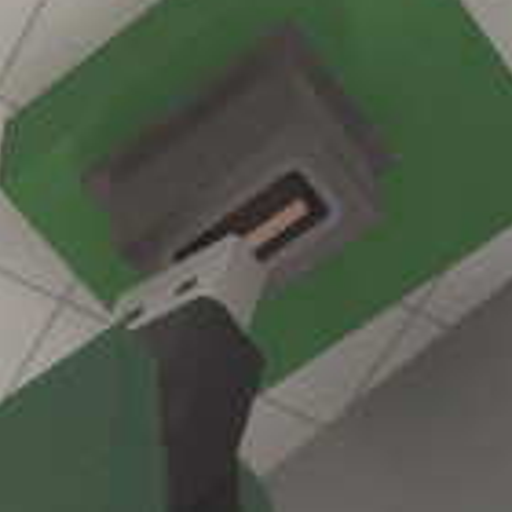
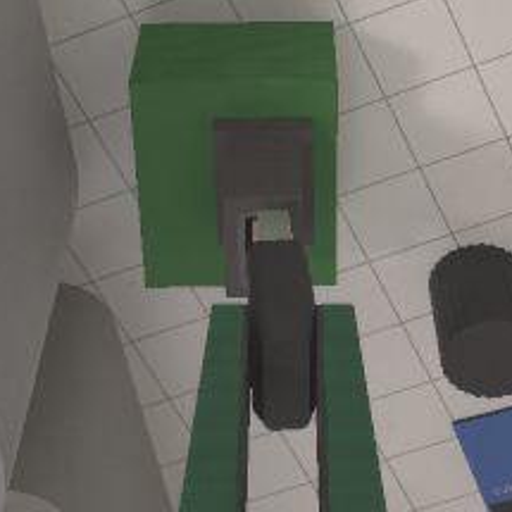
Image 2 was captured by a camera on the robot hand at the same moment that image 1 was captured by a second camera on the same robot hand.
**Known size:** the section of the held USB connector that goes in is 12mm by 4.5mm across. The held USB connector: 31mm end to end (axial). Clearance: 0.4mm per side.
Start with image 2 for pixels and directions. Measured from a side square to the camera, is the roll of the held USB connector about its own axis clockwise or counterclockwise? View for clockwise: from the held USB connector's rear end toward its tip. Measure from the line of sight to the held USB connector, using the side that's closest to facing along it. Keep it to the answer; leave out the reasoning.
Clockwise
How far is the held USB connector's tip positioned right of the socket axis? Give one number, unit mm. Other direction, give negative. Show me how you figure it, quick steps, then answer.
Tip at (272, 249), socket at (263, 250)
Gap along the axis ≈ 5.3 mm
Pushed straight in, it lands at (273, 223)
Its miss has a component of 9.7 px right
Scale that way ≈ 6.68 px/mm
Offset = 9.7 / 6.68 = 1.5 mm
Final answer: 1.5
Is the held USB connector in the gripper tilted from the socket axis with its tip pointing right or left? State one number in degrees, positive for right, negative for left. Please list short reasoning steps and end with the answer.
Tip at (272, 249)
30 mm back along its center line: (286, 379)
If it were straight, that would be at (270, 440)
The difference has a component of 14.1 px right
At about 8.48 px/mm, that's 14.1 / 8.48 = 1.7 mm
Its rear end leans asin(1.7 / 30) = 3° that way, so its tip points left
Final answer: -3
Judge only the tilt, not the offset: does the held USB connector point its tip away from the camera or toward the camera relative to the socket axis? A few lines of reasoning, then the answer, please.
If it were straight, the held USB connector would be seen about 44° from end-on
It's seen about 28° from end-on
Its rear end leans 44 - 28 = 16° toward the camera, so its tip points away from the camera
Final answer: Away
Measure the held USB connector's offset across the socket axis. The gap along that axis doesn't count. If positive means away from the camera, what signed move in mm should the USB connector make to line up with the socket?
+5.2 mm
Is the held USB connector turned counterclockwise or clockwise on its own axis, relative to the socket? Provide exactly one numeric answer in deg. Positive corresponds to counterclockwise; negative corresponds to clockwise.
-1
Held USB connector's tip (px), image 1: (192, 283)
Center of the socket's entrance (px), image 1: (250, 234)
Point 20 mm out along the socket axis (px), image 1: (273, 348)
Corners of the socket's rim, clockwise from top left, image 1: (170, 256), (295, 166), (332, 212), (208, 299)
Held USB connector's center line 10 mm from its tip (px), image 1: (164, 353)
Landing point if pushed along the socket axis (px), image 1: (189, 255)
